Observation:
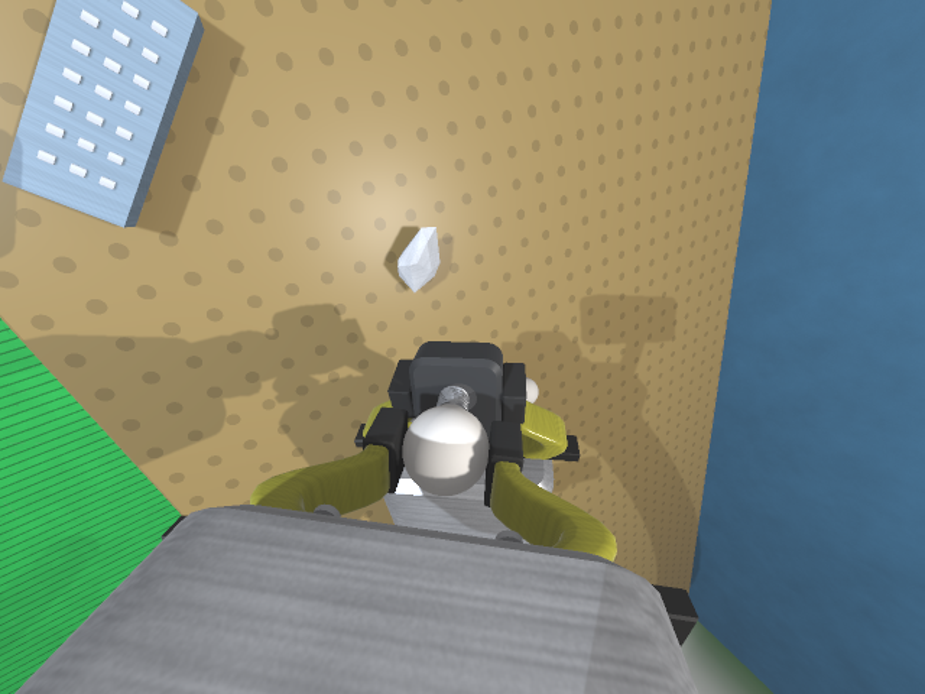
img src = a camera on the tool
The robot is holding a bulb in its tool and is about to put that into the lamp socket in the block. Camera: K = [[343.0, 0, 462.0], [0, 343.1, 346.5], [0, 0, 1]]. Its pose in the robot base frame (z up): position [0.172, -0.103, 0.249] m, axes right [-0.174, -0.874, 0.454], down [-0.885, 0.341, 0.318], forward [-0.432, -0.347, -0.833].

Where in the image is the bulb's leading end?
x=454, y=397
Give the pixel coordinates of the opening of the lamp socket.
x=460, y=397
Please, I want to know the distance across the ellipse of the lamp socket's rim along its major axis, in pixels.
33 px
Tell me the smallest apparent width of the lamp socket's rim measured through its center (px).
27 px
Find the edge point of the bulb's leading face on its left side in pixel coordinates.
x=439, y=394
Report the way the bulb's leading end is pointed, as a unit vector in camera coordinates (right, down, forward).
[0.07, -0.46, 0.89]
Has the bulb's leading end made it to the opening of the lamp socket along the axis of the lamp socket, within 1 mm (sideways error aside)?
Yes
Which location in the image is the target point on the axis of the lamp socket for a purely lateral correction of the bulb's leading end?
x=460, y=398
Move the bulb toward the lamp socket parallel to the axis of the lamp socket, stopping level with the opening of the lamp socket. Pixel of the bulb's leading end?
x=454, y=397
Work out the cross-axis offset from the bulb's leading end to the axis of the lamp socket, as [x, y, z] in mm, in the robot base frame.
[-0.5, -1.9, 1.3]
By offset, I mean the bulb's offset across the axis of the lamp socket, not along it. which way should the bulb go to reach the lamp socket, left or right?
right
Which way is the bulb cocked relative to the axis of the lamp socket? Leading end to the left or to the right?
Left
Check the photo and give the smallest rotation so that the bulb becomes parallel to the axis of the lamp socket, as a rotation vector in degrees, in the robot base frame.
[-3, 0, 0]
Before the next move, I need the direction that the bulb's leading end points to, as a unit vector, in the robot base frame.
[0.01, -0.52, -0.85]
